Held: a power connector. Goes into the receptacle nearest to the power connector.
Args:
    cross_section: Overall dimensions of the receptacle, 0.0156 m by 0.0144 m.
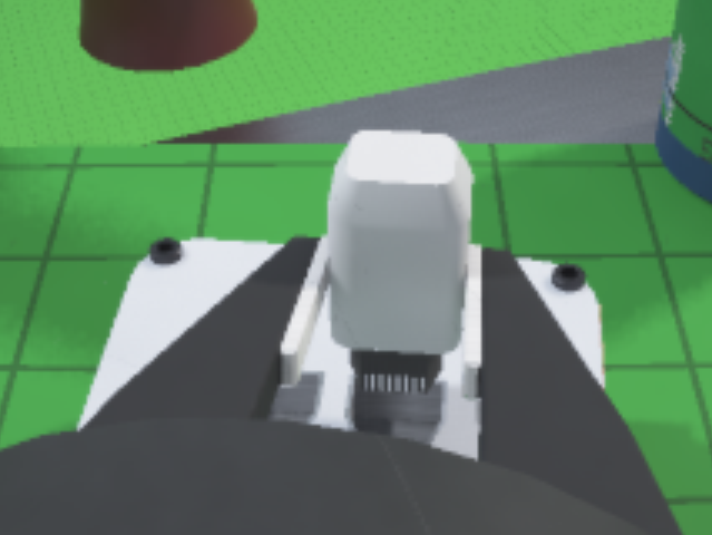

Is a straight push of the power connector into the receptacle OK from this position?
Yes. It's lined up and straight, so guide it straight in.
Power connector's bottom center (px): (396, 362)
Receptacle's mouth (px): (395, 411)
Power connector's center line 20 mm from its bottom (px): (399, 270)
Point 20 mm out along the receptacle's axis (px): (397, 327)
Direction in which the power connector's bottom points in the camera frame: [-0.01, 0.77, 0.64]
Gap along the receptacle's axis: 12.0 mm
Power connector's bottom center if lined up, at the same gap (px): (396, 362)
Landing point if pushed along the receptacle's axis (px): (395, 411)
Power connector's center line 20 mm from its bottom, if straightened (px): (399, 270)
